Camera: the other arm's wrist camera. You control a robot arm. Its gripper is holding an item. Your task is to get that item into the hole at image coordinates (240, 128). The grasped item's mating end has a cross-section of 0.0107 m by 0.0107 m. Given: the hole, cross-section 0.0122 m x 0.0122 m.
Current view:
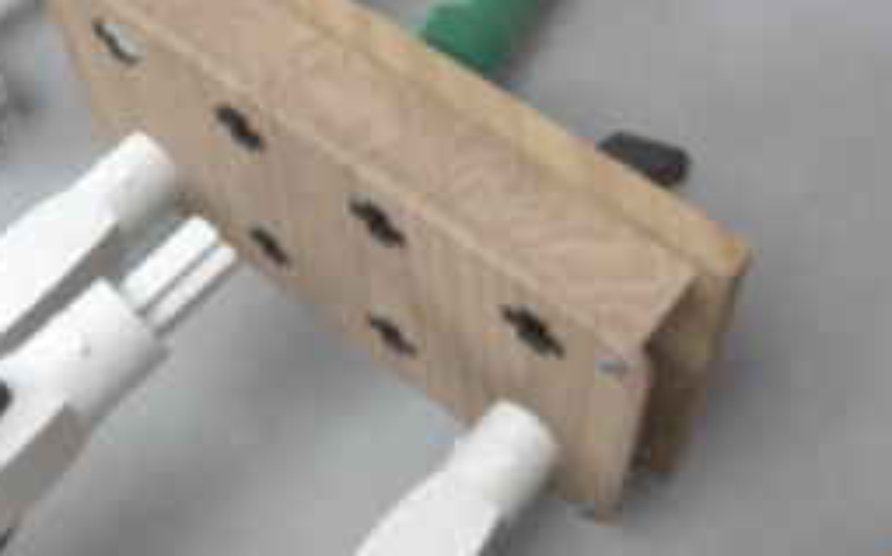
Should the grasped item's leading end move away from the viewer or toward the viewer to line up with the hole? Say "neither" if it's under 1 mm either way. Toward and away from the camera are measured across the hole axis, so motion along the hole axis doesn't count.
Away
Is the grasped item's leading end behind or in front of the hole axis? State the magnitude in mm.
In front, 6 mm
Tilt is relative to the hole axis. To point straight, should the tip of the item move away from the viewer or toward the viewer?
away
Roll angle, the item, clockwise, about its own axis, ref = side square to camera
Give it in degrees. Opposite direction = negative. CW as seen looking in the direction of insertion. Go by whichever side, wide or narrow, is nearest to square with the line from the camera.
-30.0
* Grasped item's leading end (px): (219, 240)
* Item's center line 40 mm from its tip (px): (37, 408)
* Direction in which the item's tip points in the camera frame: [0.72, -0.66, 0.22]
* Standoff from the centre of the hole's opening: 19 mm
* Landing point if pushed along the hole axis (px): (294, 165)
